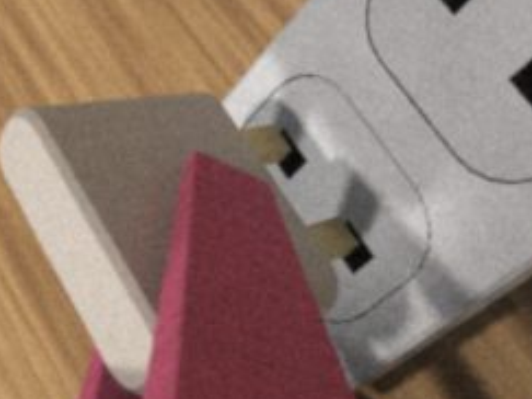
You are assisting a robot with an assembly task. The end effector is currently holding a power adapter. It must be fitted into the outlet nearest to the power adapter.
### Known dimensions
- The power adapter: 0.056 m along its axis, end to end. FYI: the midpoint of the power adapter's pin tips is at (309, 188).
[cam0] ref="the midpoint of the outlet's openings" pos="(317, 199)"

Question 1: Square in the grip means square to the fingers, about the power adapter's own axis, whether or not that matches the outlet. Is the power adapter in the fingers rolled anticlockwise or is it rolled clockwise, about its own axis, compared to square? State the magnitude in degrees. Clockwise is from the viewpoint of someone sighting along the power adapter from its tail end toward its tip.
0 degrees

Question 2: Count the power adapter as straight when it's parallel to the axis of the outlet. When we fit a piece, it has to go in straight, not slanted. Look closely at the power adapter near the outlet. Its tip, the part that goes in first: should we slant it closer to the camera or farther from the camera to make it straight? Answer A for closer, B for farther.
B

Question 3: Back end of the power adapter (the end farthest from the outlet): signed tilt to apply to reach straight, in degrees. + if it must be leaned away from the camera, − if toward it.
-2°

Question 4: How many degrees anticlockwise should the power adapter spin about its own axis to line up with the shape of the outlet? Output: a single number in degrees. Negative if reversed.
-1

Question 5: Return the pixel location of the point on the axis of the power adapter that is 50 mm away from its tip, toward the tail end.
(102, 238)

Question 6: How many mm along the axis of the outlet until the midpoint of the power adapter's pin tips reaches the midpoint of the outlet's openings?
2 mm

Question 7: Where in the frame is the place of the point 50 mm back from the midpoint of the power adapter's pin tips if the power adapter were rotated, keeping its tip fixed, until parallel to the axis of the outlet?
(108, 230)

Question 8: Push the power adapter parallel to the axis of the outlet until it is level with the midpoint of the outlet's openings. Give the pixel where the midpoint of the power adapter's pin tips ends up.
(315, 187)

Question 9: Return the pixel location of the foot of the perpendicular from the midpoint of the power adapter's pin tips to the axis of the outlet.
(312, 200)
